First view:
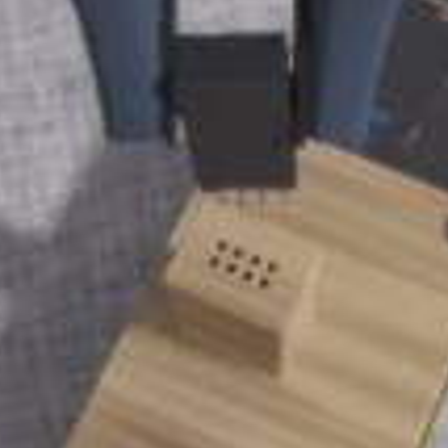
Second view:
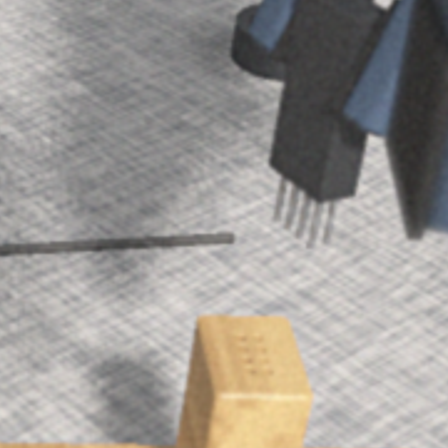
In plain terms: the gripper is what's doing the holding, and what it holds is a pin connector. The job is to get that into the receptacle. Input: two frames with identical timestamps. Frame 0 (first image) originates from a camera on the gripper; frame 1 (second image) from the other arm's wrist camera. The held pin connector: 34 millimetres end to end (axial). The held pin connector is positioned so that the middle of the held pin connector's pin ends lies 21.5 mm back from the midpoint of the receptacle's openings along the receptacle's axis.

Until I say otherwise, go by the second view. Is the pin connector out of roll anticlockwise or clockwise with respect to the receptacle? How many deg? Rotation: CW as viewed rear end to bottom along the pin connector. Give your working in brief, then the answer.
Across its bottom, its midline runs from x=290, y=234 to x=310, y=229
Matched to the receptacle, that would run from x=288, y=231 to x=313, y=232
So it's rolled about 24° anticlockwise
So: anticlockwise, 24 degrees
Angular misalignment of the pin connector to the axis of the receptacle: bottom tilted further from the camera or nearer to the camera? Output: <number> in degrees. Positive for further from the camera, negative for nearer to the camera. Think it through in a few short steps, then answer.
Bottom at x=300, y=231
30 mm back along its center line: x=342, y=25
If it were straight, that would be at x=340, y=32
The difference has a component of 7.1 px further from the camera
At about 3.46 px/mm, that's 7.1 / 3.46 = 2.1 mm
Its rear end leans asin(2.1 / 30) = 4° that way, so its bottom points nearer to the camera
So: -4
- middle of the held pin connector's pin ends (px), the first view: x=253, y=192
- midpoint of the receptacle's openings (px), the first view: x=242, y=263
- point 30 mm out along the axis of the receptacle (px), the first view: x=235, y=188
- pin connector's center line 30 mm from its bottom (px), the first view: x=232, y=75
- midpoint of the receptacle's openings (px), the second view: x=253, y=354
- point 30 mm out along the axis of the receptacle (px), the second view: x=287, y=175
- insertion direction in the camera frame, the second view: [-0.06, 0.83, 0.55]
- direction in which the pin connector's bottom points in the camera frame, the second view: [-0.08, 0.87, 0.50]
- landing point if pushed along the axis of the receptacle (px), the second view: x=275, y=357
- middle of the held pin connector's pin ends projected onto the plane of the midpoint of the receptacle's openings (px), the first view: x=256, y=246
